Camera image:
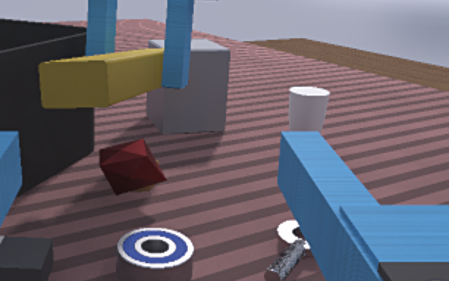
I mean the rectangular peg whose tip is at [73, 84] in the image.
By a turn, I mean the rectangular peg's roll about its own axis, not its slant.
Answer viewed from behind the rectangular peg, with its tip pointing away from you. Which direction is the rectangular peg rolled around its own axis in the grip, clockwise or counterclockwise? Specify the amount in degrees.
7° clockwise
